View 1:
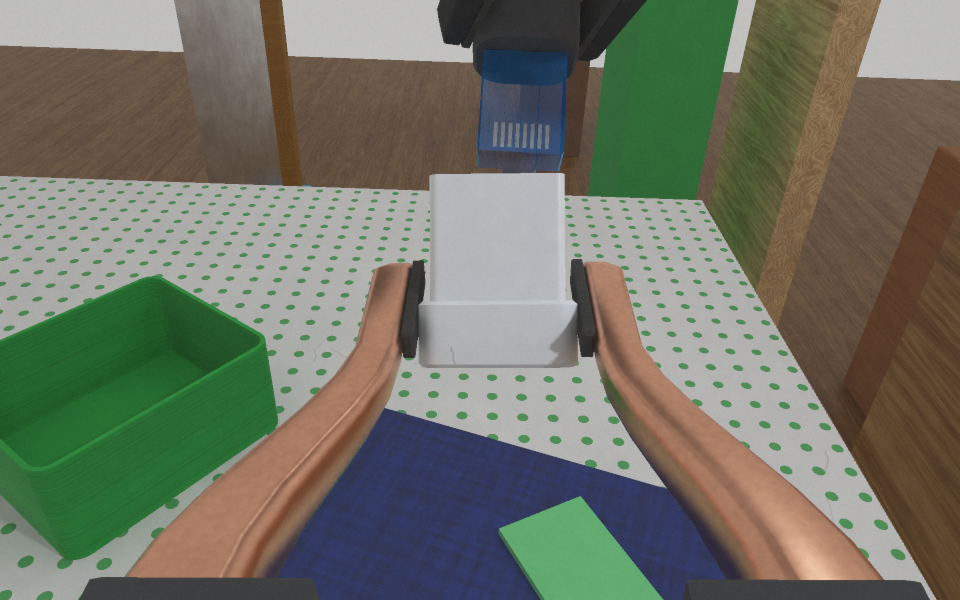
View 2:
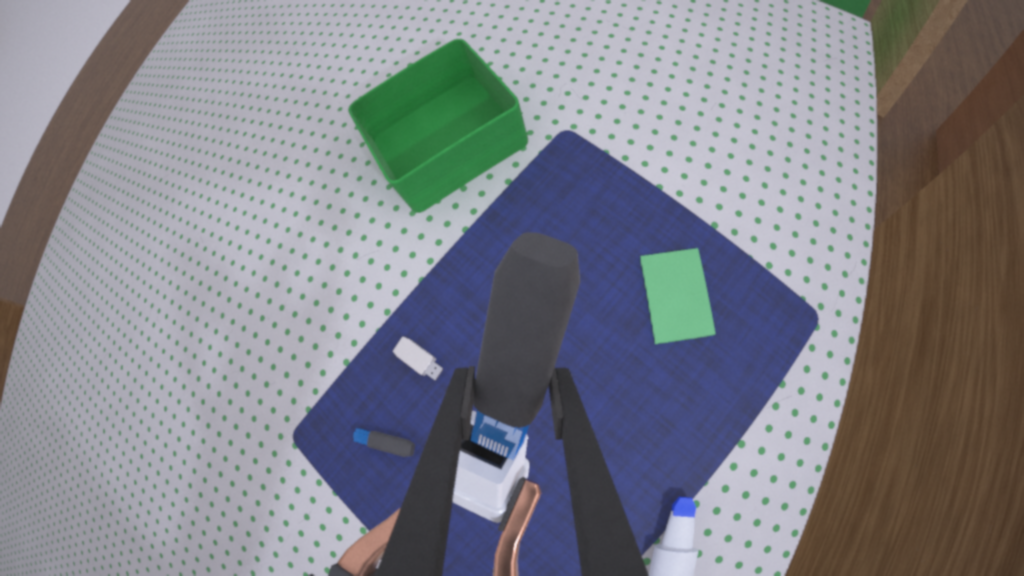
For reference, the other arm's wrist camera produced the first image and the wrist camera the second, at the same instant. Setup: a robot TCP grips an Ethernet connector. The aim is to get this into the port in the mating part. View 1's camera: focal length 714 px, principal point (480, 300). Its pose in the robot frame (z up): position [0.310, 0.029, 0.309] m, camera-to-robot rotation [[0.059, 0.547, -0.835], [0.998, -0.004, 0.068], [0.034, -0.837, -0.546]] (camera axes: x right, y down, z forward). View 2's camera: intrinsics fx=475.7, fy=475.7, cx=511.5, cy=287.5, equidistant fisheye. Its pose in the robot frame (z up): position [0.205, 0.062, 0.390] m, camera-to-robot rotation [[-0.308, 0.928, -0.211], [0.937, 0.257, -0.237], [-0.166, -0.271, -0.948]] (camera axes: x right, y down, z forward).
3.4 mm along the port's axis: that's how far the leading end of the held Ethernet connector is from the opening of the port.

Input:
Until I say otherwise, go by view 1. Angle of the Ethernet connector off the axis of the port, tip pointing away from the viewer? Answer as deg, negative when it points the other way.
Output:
-11
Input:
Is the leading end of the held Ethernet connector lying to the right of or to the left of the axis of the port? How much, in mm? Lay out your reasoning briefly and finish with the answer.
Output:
Tip at (519, 161), port at (496, 185)
Gap along the axis ≈ 3.4 mm
Pushed straight in, it lands at (519, 185)
Its miss has a component of 22.5 px to the right
Scale that way ≈ 7.28 px/mm
Offset = 22.5 / 7.28 = 3.1 mm
=> 3.1 mm right
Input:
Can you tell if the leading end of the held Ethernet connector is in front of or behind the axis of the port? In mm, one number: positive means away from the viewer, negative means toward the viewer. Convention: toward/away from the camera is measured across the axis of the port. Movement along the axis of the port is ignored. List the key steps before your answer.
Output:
View 1: tip at (519, 161), port at (496, 185)
View 2: tip at (497, 442), port at (485, 446)
Let g be the gap along the axis, d the offset away from view 1's camera, and s the offset to the right in view 1
s ≈ 3.1 mm
In view 1 it looks 3.2 mm out along the axis: 0.98 g - 0.17 d = 3.2
In view 2 it looks 1.0 mm out along the axis: 0.49 g + 0.76 d - 0.43 s = 1.0
Solving: g = 3.4 mm, d = 0.9 mm
=> 0.9
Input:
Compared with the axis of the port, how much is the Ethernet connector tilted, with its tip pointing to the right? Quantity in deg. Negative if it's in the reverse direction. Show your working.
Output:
Tip at (519, 161)
20 mm back along its center line: (526, 30)
If it were straight, that would be at (518, 17)
The difference has a component of 8.3 px to the right
At about 7.09 px/mm, that's 8.3 / 7.09 = 1.2 mm
Its back end leans asin(1.2 / 20) = 3° that way, so its tip points to the left
=> -3
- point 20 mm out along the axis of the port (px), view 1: (496, 40)
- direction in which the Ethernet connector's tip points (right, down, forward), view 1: [-0.06, 0.98, -0.21]
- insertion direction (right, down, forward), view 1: [0.01, 1.00, -0.02]
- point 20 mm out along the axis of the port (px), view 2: (484, 402)
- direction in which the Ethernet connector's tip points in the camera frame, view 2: [-0.17, 0.82, 0.54]
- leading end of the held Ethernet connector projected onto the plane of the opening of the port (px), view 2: (497, 448)
